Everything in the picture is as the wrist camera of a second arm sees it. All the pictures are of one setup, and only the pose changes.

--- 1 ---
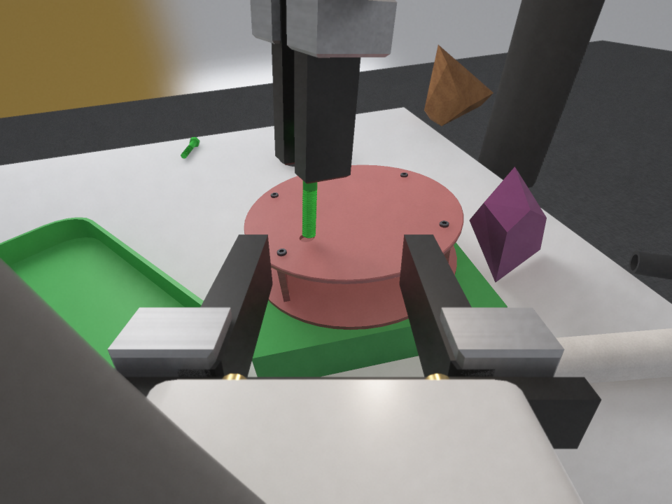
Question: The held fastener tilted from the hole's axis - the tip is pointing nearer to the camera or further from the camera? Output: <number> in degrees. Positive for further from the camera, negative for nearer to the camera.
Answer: -2
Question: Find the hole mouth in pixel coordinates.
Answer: (307, 237)

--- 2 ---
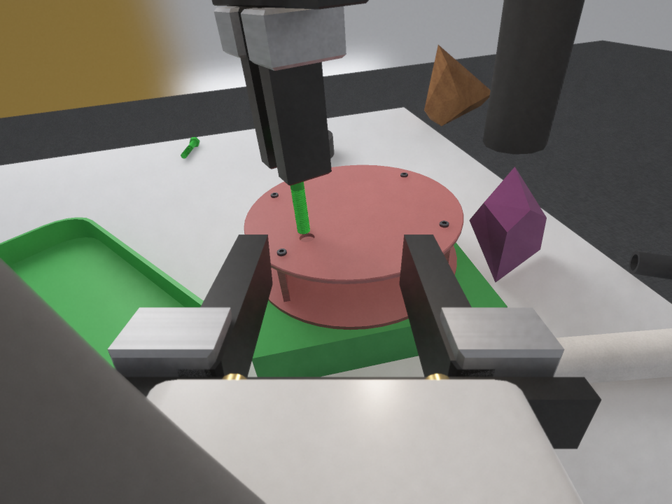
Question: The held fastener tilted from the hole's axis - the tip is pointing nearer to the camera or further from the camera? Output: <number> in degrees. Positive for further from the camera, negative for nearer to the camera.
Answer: 0
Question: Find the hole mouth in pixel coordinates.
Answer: (307, 237)

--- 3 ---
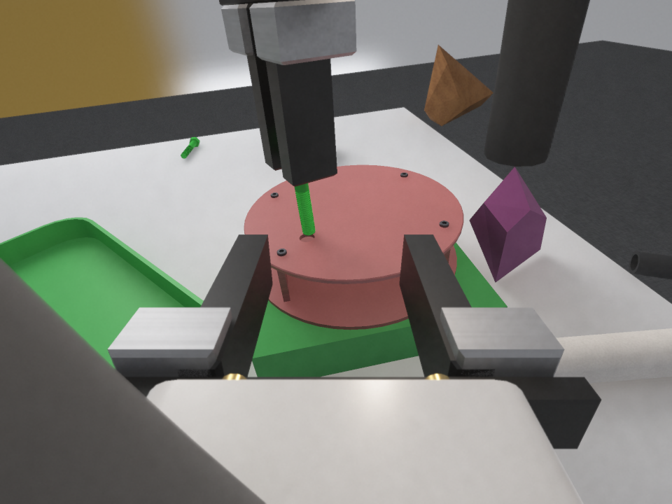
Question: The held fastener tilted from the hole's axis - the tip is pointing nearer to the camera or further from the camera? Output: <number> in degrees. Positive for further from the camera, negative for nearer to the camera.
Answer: 2
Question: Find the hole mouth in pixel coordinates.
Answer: (307, 237)

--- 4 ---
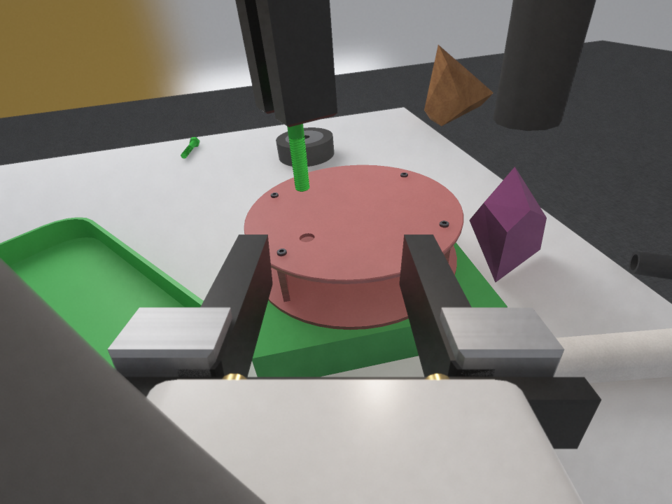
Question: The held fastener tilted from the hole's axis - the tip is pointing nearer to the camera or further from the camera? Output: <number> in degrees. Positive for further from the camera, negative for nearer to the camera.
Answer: 4
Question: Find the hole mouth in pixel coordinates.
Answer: (307, 237)

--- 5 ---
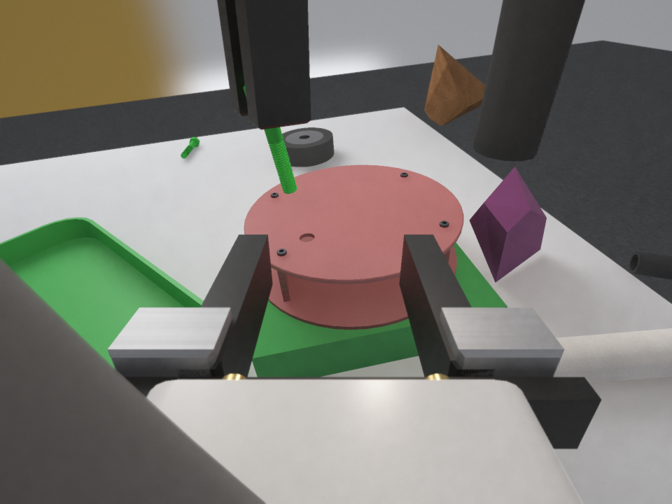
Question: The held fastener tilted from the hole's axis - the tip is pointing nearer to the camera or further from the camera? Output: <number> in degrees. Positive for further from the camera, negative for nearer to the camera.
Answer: 4
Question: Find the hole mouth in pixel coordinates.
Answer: (307, 237)
